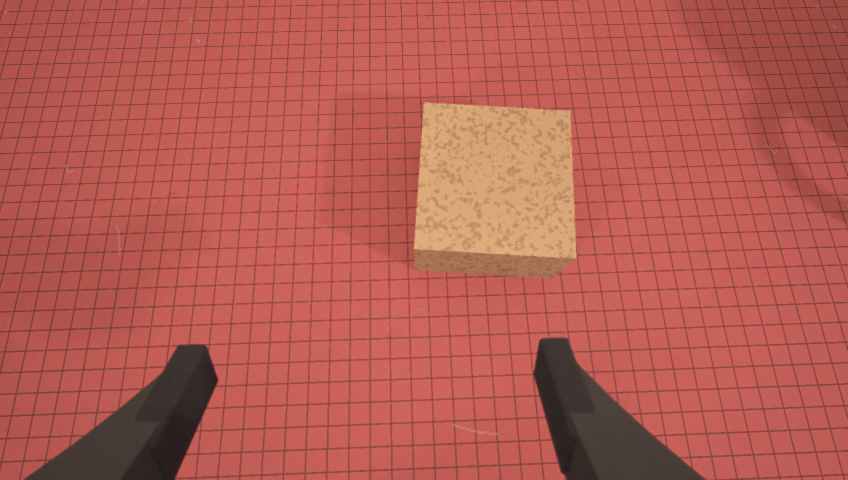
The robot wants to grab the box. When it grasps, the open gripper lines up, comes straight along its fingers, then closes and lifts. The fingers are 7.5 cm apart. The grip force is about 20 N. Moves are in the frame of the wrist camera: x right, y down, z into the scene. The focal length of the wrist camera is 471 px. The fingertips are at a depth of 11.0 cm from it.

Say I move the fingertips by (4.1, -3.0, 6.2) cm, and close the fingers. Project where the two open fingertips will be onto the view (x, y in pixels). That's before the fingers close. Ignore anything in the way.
(403, 235) and (608, 233)

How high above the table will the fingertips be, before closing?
3.9 cm

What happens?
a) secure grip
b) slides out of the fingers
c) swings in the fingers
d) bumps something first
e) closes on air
e
